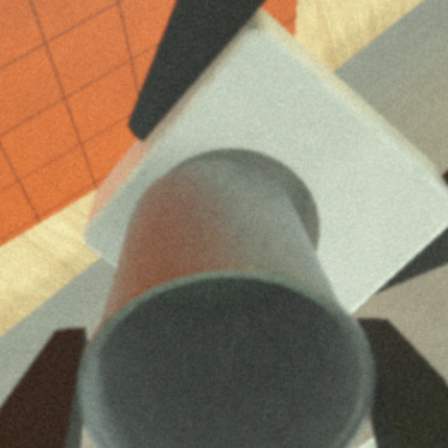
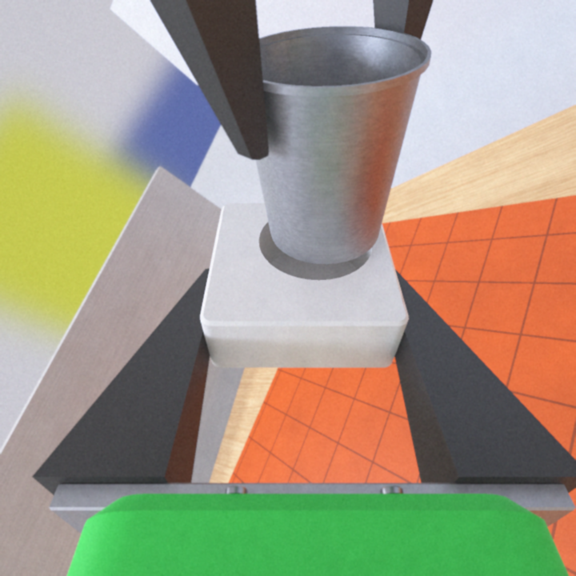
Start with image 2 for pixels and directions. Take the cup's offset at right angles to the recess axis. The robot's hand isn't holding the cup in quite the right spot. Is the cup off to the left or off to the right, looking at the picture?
It's off to the right.
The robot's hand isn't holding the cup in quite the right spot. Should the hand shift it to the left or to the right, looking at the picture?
It should shift it to the left.
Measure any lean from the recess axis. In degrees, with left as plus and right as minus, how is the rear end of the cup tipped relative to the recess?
+3°
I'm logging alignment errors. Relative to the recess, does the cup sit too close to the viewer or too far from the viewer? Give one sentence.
It sits too far from the viewer.
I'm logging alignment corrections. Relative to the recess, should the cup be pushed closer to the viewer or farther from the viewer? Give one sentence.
It should be pushed closer to the viewer.
